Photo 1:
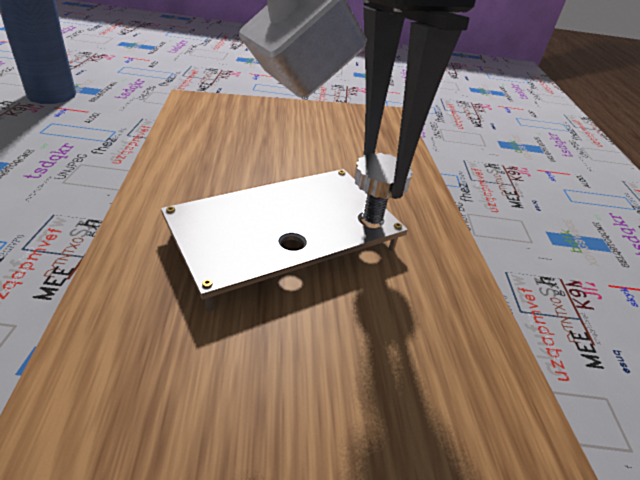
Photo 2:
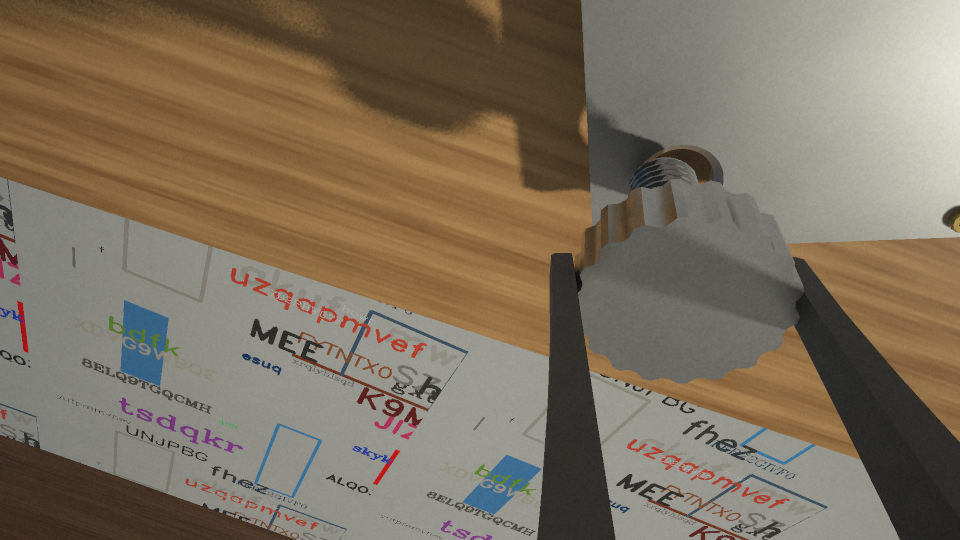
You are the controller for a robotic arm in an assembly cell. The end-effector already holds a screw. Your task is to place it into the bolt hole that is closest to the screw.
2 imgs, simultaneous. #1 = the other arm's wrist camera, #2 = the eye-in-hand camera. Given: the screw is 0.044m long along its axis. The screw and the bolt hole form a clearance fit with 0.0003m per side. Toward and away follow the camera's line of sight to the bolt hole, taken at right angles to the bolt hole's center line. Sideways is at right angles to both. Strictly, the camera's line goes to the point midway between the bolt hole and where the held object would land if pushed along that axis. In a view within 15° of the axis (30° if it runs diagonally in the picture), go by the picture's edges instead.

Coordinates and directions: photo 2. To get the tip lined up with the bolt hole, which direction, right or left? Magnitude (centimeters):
Right, 0.38 cm

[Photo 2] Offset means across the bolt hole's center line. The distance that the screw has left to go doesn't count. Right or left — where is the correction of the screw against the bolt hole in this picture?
Right

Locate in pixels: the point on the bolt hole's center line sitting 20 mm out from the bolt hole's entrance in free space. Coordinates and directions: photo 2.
(689, 229)

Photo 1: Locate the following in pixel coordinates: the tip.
(372, 218)

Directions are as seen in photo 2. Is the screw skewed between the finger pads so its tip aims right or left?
Right

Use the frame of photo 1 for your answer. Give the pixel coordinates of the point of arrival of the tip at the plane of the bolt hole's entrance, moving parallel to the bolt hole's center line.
(371, 223)

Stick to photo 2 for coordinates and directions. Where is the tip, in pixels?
(661, 186)

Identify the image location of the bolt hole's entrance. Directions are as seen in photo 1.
(370, 219)

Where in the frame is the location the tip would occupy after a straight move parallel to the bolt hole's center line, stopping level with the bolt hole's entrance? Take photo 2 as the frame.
(659, 175)

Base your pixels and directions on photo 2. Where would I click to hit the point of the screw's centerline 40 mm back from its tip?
(680, 295)

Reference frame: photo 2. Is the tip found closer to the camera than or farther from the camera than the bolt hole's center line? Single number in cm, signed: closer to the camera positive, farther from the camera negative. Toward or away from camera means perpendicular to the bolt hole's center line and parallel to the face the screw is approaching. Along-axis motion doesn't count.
0.35

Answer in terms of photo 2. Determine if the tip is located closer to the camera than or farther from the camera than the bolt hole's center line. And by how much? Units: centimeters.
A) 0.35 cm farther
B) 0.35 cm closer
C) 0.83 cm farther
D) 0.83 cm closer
B

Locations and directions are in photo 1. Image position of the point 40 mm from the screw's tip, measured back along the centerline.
(383, 172)

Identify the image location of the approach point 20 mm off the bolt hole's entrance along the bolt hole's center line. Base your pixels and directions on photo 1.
(375, 197)

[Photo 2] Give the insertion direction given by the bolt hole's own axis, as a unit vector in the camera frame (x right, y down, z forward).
[0.14, -0.61, 0.78]

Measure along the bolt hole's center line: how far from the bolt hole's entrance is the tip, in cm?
0.51 cm

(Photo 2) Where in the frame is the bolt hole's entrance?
(678, 183)

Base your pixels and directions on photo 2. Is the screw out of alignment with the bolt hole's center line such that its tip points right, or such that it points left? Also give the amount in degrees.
Right, 1°

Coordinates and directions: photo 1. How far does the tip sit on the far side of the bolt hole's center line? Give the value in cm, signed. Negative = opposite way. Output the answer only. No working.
-0.50

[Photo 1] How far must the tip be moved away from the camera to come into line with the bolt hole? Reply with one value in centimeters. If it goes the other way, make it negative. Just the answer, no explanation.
0.50
